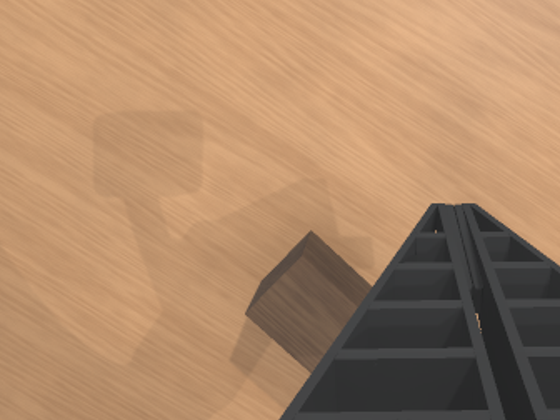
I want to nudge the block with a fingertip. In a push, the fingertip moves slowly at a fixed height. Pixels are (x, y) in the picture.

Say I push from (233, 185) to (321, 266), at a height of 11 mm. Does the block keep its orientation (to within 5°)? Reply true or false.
false
